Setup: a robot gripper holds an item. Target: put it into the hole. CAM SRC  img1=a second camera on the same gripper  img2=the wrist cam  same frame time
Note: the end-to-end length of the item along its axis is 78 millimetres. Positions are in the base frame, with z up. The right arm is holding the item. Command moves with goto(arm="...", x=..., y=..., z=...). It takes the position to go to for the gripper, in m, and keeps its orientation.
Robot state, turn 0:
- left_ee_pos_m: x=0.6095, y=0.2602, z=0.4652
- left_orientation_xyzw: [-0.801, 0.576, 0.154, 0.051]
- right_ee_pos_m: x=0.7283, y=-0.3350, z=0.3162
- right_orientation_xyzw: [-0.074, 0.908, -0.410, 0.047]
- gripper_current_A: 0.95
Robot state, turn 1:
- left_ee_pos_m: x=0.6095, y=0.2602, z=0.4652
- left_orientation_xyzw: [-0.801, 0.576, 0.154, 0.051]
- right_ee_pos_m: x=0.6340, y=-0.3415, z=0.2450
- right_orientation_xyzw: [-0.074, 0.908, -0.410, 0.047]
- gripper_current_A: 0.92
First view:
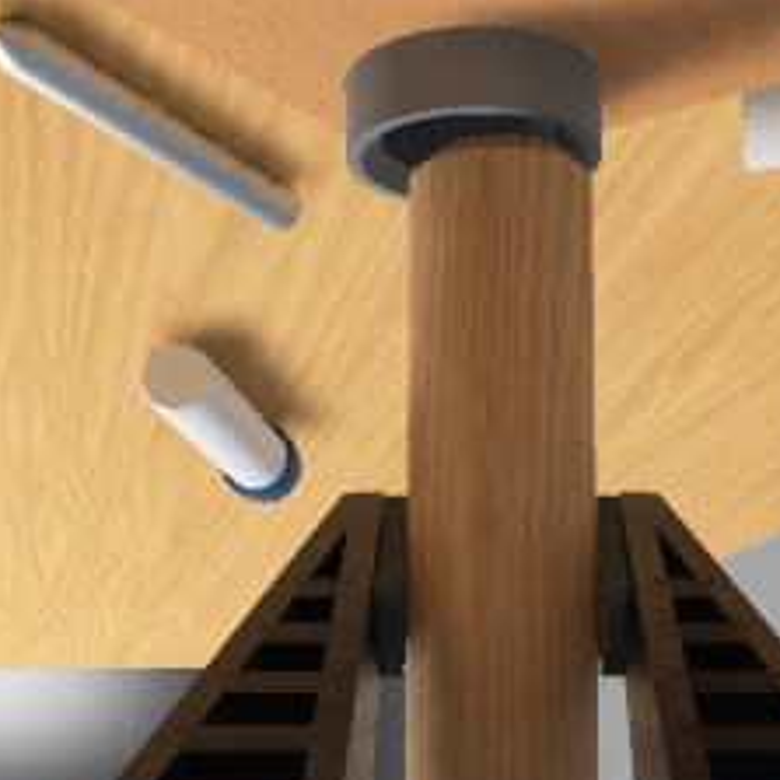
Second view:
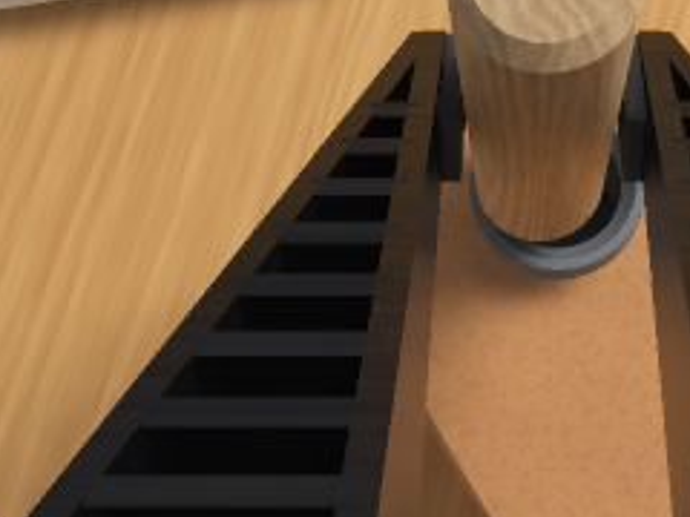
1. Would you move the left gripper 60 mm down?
goto(arm="left", x=0.6095, y=0.2602, z=0.4052)
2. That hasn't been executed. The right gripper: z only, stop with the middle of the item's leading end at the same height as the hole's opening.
goto(arm="right", x=0.6340, y=-0.3415, z=0.2447)
